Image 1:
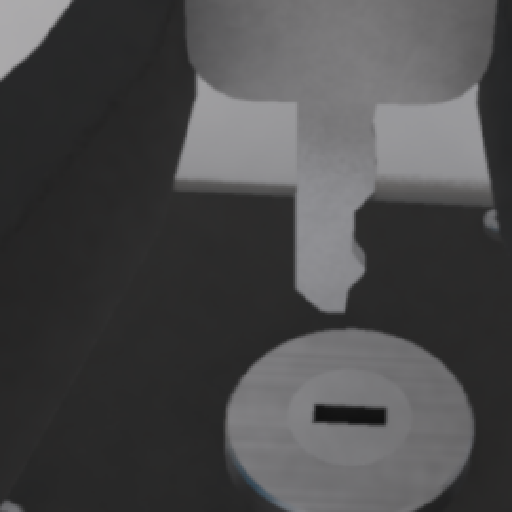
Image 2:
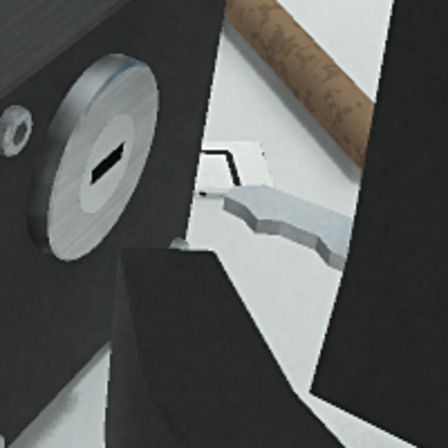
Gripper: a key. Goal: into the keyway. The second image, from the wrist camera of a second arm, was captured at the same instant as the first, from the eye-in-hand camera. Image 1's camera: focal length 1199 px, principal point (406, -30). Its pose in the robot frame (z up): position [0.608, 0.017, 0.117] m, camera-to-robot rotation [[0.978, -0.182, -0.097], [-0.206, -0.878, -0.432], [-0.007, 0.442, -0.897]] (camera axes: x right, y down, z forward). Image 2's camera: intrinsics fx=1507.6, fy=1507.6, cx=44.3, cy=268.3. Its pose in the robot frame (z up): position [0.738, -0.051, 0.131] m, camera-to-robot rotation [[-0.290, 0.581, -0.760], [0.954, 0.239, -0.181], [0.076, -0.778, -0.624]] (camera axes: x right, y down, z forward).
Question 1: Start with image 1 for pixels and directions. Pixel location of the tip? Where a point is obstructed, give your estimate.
(333, 303)
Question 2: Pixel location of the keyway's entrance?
(350, 415)
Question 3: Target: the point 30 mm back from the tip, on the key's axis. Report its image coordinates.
(339, 57)
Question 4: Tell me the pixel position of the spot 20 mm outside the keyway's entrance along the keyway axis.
(357, 273)
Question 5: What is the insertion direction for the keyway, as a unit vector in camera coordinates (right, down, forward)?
[-0.06, 0.90, 0.44]
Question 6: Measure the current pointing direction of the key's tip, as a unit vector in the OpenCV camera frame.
[-0.05, 0.89, 0.45]
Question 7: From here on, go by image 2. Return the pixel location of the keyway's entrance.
(107, 163)
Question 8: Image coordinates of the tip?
(227, 198)
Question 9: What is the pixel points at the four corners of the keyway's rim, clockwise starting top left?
(92, 169), (123, 141), (121, 158), (90, 186)
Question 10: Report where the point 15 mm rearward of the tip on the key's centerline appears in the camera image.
(337, 241)
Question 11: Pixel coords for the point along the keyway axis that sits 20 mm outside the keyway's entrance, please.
(245, 221)
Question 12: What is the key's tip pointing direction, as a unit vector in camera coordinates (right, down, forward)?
[-0.85, -0.37, 0.37]
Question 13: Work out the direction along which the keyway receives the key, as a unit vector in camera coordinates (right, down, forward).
[-0.84, -0.38, 0.37]
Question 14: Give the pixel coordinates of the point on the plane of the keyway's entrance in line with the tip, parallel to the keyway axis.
(116, 152)
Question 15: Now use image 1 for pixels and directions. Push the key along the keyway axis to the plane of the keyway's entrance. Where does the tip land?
(328, 417)
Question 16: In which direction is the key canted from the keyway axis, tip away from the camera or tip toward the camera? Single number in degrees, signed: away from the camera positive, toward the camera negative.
1
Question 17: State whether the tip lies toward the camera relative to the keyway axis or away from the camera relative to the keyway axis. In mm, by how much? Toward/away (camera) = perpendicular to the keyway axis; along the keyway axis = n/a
Toward, 0.4 mm
